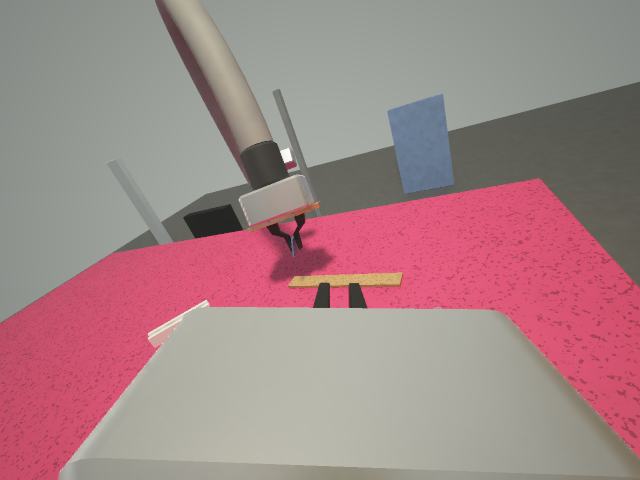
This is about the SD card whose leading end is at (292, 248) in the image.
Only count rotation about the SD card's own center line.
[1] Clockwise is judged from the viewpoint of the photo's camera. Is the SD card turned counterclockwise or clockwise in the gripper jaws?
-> clockwise
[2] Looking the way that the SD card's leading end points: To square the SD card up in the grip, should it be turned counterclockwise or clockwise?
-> clockwise
